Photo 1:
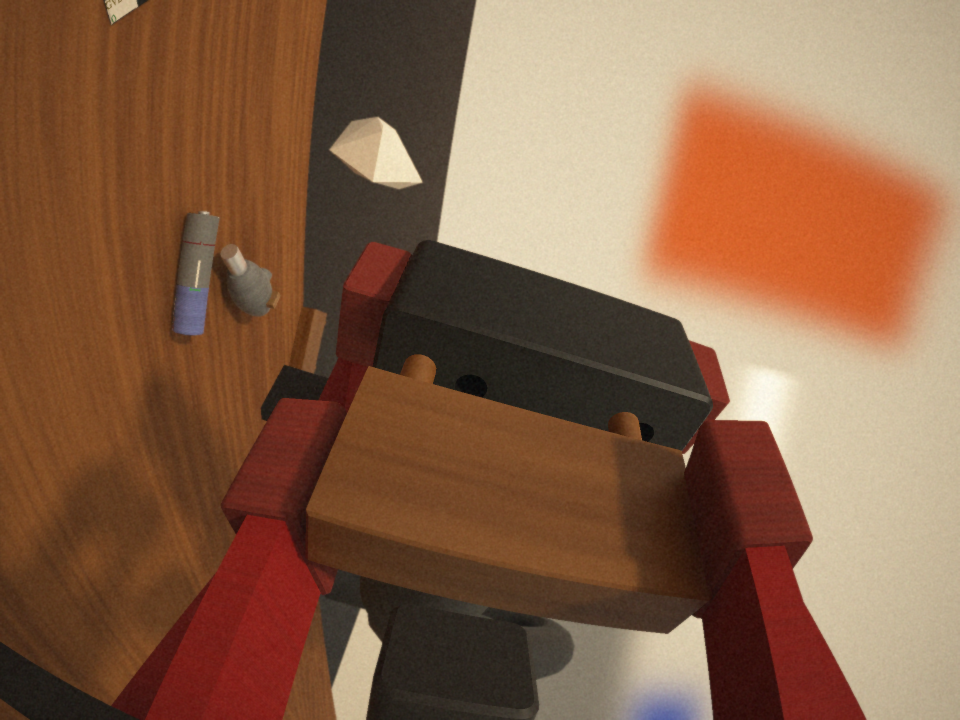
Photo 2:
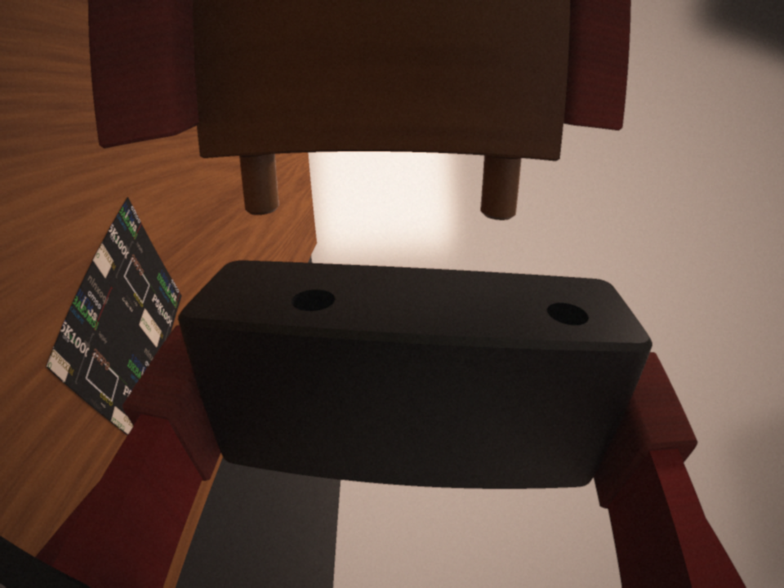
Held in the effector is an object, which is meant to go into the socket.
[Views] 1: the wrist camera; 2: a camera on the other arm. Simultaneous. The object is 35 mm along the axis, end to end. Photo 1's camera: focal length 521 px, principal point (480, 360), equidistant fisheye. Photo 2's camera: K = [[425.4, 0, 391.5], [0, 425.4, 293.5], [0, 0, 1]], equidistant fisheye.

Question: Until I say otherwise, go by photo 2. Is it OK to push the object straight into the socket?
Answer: Not yet. Shift the object 0.0092 m to the right and 0.0097 m nearer to the camera. Then slide it straight in.

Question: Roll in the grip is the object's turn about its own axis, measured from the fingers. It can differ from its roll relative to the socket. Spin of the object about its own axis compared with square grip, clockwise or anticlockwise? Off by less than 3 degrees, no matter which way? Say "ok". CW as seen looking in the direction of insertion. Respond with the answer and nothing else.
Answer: clockwise
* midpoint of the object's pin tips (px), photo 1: (525, 394)
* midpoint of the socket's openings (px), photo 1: (558, 412)
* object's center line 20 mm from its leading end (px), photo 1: (518, 492)
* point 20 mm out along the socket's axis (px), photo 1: (560, 495)
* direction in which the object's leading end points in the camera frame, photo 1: [0.11, -0.58, 0.81]
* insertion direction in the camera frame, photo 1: [0.10, -0.59, 0.81]
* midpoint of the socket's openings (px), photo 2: (442, 307)
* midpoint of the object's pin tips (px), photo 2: (376, 211)
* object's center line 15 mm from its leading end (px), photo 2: (376, 103)
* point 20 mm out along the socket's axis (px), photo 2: (453, 149)
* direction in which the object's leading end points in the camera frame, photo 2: [0.00, 0.88, 0.48]
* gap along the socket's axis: 0.0094 m
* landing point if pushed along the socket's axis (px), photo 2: (376, 272)
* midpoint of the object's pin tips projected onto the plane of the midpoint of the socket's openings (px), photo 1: (526, 359)
